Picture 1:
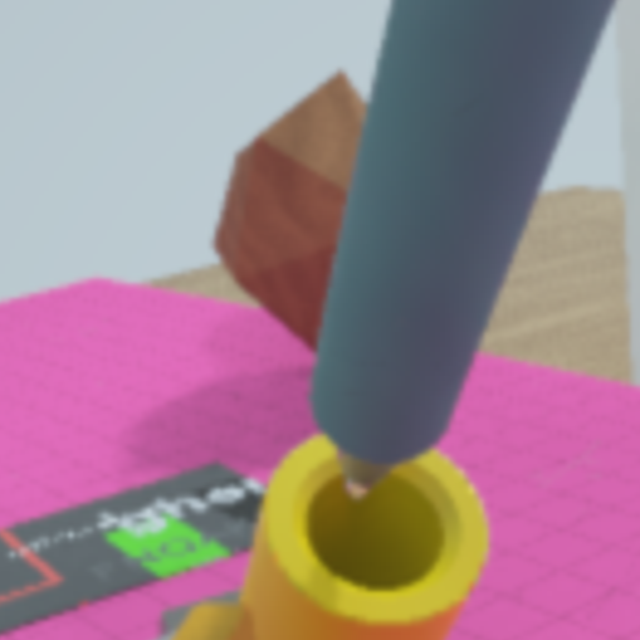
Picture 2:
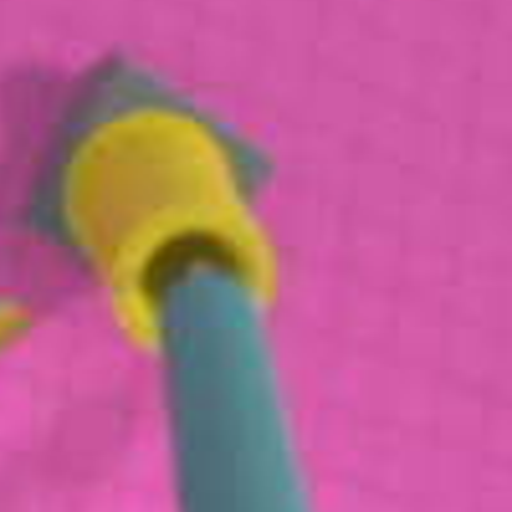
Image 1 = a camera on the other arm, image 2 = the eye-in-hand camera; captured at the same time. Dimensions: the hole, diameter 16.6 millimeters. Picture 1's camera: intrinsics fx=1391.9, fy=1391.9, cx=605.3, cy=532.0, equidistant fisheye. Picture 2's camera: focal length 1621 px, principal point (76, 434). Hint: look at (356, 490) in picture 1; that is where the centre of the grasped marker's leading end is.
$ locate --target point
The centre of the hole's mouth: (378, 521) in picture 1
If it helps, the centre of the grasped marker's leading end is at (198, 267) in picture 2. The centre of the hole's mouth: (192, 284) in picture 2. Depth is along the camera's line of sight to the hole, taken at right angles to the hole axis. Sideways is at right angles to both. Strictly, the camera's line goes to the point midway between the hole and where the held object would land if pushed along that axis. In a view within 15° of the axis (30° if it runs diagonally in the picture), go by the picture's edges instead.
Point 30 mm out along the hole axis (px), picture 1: (440, 362)
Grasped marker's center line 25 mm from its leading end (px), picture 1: (388, 376)
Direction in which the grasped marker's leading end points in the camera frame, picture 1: [-0.28, 0.42, 0.86]
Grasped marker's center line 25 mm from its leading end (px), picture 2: (209, 333)
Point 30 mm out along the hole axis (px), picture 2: (232, 364)
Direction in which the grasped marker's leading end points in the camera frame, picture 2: [0.00, -0.47, 0.89]
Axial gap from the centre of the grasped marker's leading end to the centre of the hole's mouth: 2.6 mm
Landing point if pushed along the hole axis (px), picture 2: (195, 261)
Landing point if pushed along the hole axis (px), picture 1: (352, 502)
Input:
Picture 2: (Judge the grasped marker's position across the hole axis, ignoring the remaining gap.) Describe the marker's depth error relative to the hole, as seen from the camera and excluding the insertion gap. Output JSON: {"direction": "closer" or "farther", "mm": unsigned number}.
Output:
{"direction": "closer", "mm": 3.2}
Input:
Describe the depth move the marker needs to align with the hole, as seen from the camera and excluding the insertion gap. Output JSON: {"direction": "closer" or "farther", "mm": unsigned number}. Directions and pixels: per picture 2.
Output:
{"direction": "farther", "mm": 3.2}
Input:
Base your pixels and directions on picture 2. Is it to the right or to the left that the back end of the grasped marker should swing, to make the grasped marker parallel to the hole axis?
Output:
Right
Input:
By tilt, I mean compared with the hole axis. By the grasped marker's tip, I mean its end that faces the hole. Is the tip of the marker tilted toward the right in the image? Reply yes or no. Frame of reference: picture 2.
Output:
yes
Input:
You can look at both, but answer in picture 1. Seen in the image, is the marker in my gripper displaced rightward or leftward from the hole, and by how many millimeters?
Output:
Leftward, 3.5 mm
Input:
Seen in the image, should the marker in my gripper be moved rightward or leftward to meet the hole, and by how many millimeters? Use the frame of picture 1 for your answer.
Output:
Rightward, 3.5 mm
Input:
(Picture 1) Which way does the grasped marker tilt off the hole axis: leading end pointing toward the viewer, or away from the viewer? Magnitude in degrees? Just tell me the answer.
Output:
7° away
